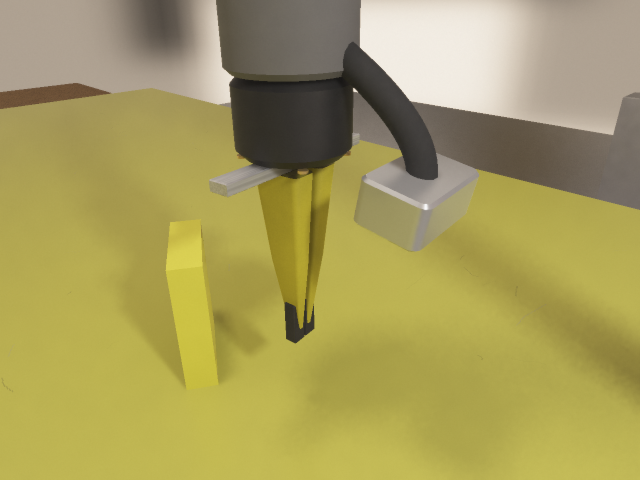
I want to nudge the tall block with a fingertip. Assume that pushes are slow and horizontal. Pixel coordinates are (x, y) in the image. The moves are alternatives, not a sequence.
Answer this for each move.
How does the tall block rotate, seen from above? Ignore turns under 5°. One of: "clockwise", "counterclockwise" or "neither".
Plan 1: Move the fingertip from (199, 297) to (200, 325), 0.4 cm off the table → neither
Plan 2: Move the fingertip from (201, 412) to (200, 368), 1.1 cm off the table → neither
